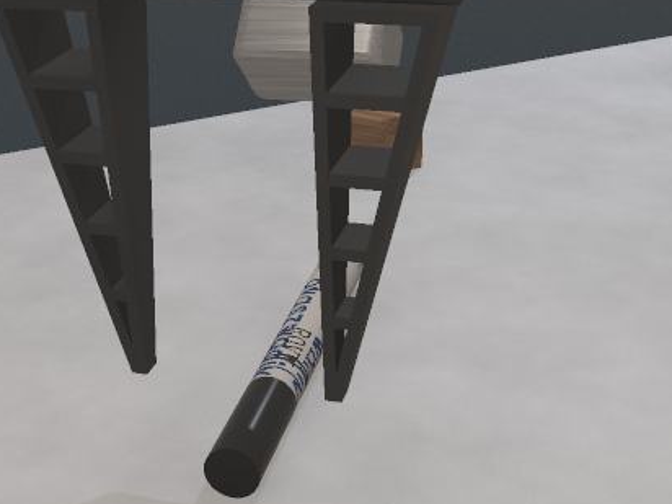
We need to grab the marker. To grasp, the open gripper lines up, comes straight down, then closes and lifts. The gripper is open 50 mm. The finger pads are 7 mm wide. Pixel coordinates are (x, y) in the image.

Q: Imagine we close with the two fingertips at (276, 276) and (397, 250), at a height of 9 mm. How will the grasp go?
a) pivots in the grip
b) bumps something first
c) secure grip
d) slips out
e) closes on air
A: d
